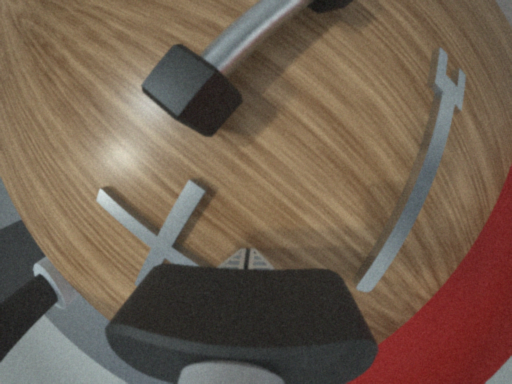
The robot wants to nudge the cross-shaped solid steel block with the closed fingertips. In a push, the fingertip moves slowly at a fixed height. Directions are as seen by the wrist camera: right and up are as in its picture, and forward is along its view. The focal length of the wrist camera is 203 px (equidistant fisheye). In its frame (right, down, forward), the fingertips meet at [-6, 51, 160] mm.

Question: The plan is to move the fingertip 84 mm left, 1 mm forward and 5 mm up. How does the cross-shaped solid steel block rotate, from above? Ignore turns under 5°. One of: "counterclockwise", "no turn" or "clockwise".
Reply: no turn

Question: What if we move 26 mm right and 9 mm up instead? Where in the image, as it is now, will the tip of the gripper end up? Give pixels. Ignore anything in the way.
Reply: [281, 243]

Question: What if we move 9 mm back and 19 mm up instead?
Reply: [247, 233]
